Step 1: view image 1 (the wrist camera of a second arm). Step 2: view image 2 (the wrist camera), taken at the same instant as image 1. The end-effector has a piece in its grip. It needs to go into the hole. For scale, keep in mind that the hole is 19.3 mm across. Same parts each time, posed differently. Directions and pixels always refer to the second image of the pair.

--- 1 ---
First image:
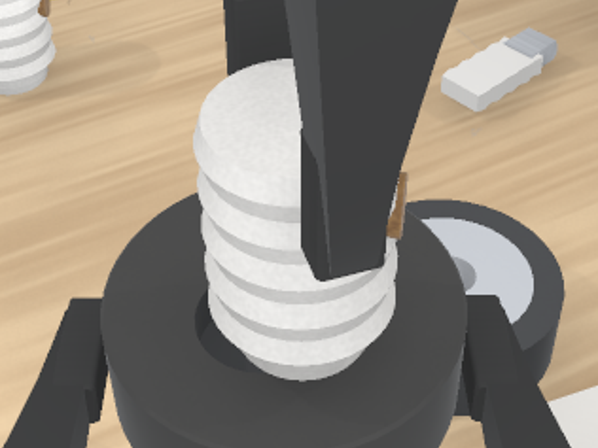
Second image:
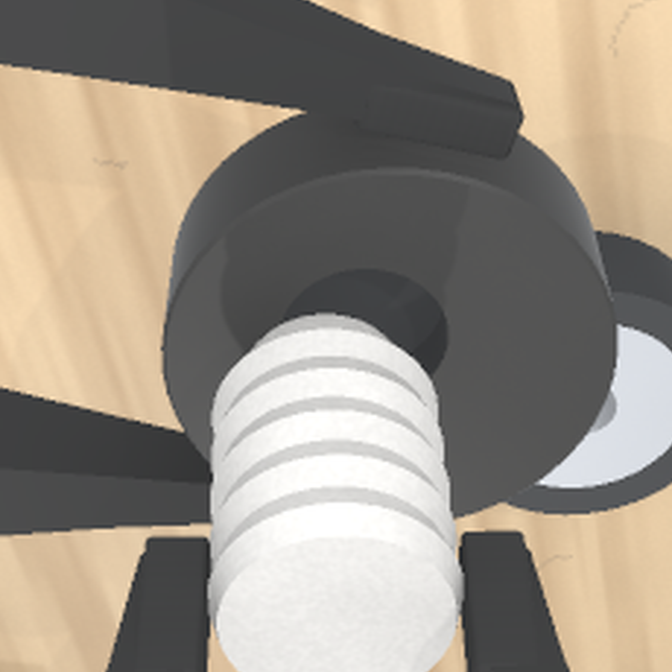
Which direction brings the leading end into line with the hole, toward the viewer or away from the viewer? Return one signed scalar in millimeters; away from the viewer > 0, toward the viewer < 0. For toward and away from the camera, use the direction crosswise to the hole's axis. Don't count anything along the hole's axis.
-4.4
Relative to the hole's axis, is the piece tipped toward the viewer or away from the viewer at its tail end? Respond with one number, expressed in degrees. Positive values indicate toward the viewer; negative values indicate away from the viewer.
0
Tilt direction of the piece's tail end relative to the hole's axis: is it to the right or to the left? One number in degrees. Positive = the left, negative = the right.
-2
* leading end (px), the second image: (323, 377)
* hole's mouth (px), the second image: (364, 338)
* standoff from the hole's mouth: 1.5 mm

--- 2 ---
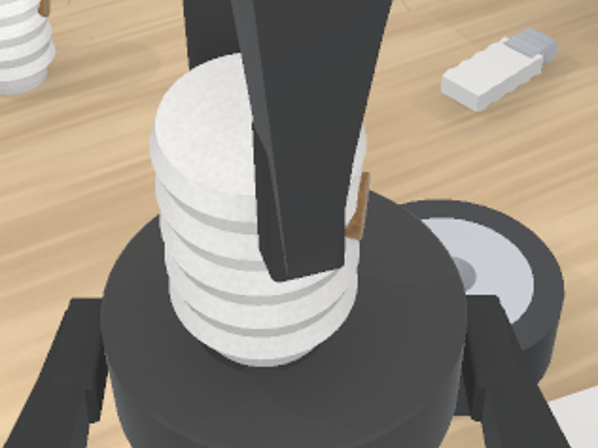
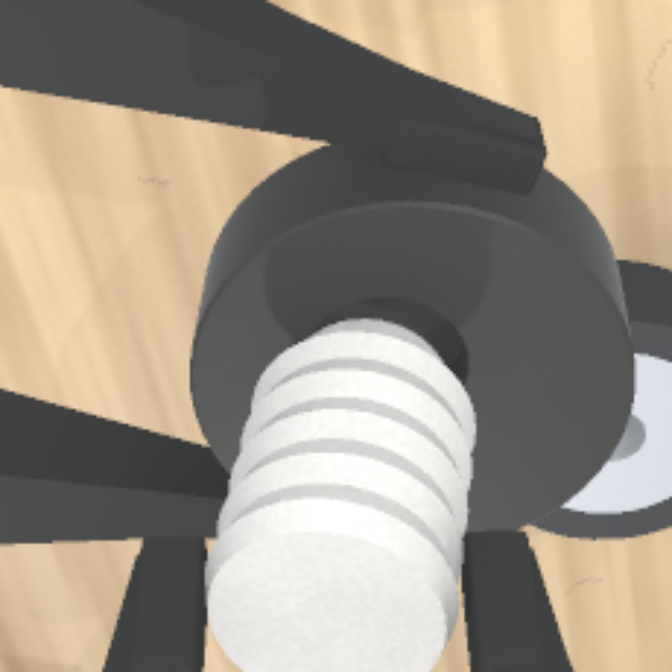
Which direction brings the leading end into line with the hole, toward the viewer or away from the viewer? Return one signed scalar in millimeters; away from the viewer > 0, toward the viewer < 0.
0.1
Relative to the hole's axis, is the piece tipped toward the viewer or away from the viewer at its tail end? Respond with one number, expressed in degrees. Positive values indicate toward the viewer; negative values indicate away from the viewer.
1
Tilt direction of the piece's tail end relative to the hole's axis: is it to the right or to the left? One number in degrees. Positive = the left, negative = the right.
5
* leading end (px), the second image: (370, 383)
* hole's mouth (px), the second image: (386, 364)
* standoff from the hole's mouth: 3.7 mm

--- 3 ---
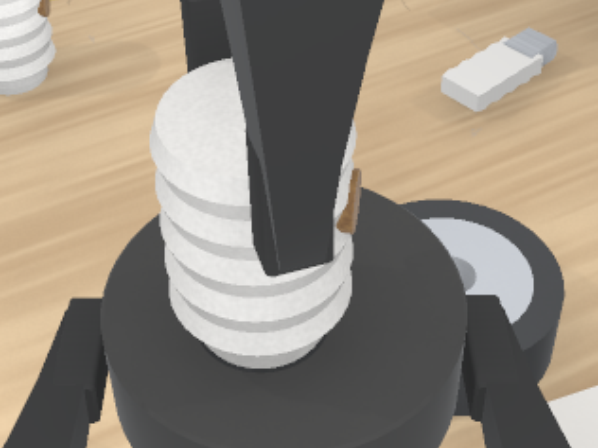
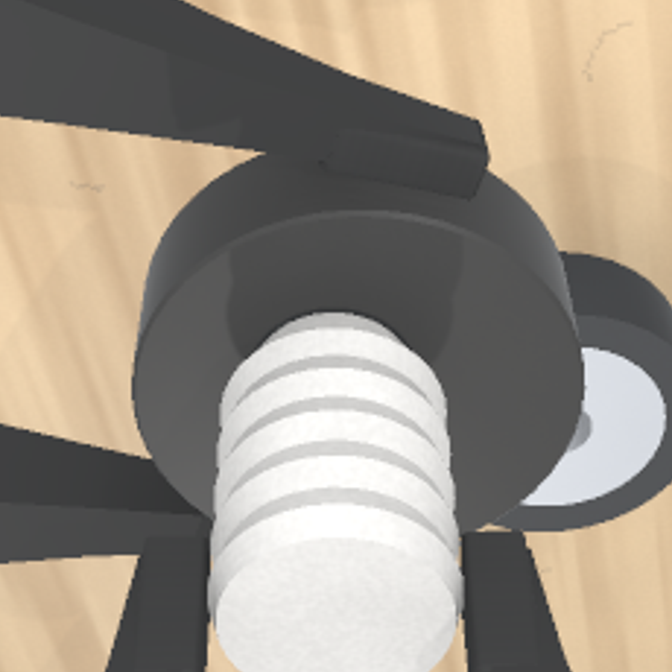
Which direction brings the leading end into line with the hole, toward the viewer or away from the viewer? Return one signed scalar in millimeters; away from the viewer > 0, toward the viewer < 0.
0.0
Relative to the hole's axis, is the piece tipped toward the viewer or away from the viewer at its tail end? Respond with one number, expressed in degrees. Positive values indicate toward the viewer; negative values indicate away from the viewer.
0
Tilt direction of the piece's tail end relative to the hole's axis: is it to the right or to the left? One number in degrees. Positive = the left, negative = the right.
0
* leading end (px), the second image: (332, 375)
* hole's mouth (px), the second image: (332, 374)
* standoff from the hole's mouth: 0.2 mm

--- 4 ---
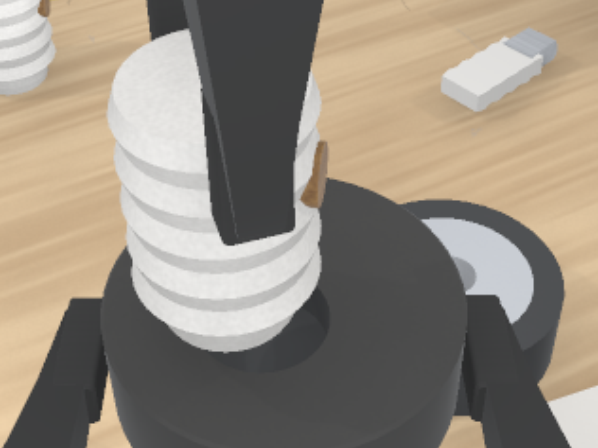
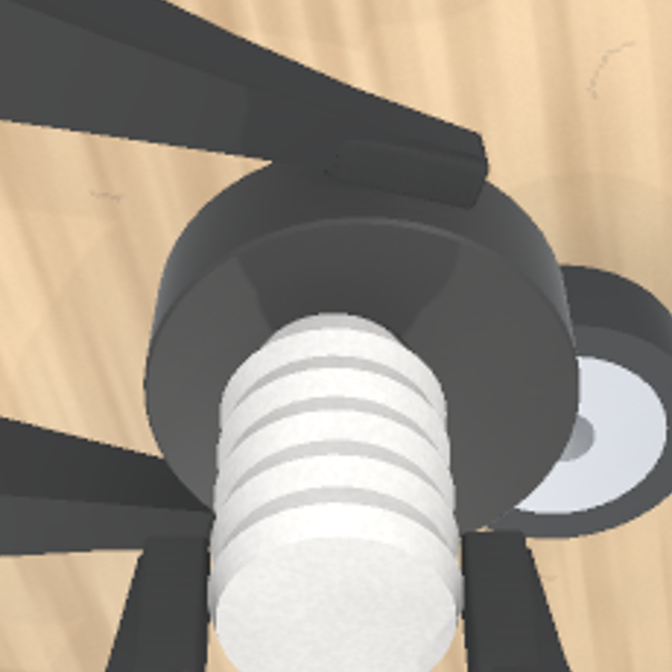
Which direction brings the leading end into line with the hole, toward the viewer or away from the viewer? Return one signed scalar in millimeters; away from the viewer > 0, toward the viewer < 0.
4.6
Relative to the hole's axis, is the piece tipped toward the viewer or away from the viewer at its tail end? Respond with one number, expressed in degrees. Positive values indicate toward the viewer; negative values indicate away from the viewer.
0
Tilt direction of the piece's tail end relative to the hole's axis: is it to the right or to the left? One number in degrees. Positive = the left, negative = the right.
-1
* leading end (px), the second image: (332, 376)
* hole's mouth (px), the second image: (336, 376)
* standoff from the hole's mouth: 5.8 mm

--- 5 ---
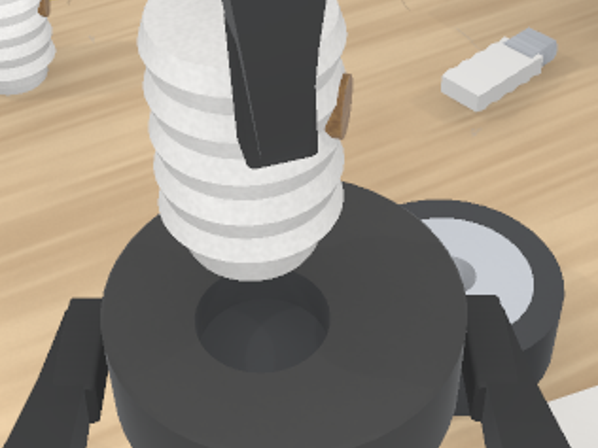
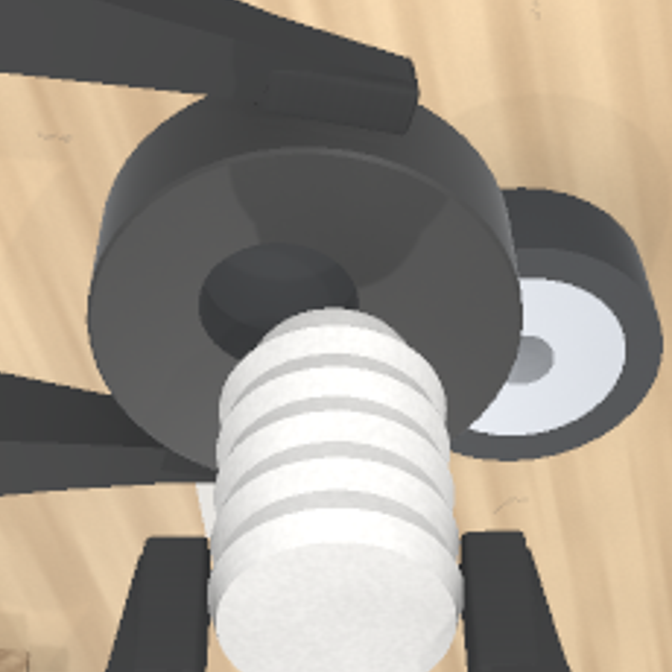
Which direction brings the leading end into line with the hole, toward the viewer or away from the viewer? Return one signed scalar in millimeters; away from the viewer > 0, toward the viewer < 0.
-0.5
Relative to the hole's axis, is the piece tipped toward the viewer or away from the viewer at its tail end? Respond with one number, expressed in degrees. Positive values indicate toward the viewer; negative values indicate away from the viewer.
0
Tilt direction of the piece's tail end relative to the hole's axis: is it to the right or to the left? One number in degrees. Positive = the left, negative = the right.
0
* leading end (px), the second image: (332, 370)
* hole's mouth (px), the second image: (278, 307)
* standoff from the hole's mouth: 10.7 mm
